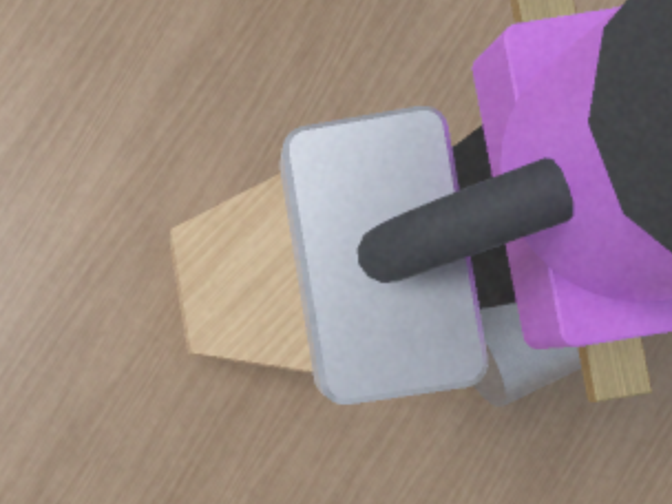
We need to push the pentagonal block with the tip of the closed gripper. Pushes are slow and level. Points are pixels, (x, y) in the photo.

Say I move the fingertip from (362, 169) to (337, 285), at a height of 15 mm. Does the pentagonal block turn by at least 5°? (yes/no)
yes
